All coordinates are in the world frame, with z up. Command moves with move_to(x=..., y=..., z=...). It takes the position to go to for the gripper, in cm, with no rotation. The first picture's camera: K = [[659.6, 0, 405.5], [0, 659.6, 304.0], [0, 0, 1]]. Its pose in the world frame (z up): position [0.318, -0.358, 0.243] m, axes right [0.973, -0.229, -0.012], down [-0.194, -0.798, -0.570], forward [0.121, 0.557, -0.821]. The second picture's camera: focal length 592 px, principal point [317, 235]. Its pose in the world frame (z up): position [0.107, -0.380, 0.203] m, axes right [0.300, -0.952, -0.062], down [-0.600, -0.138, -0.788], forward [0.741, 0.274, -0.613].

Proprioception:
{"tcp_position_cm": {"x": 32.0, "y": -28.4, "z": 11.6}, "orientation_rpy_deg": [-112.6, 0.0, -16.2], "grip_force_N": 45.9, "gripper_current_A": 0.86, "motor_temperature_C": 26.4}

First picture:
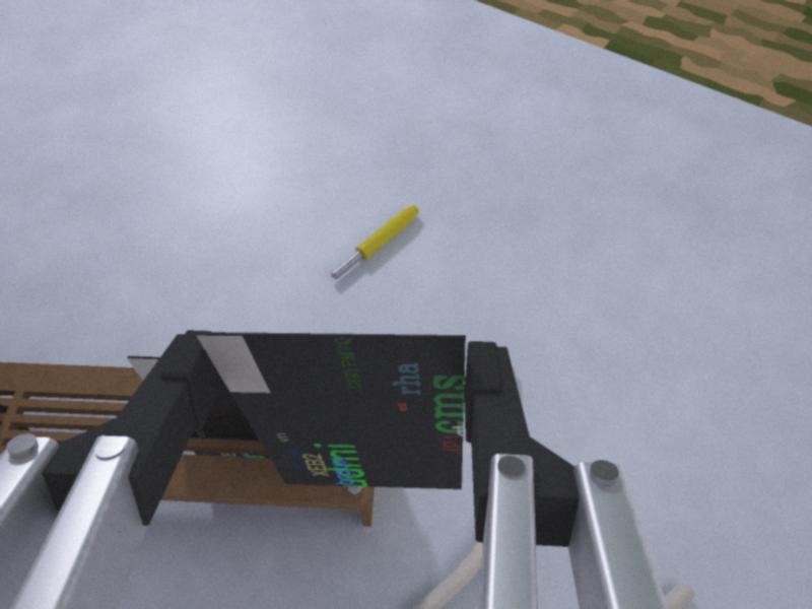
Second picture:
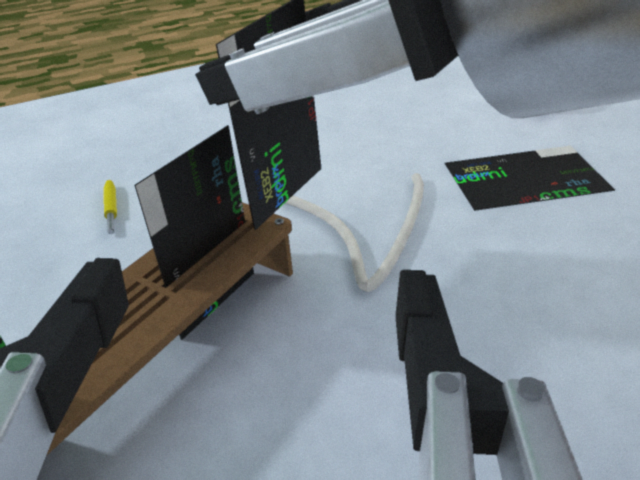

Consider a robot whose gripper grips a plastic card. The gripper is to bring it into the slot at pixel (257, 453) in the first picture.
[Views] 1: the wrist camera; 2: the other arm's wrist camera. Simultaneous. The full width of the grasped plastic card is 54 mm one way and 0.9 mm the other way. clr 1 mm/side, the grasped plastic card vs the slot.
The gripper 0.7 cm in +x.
move_to(x=32.7, y=-28.4, z=11.6)

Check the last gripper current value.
0.86 A
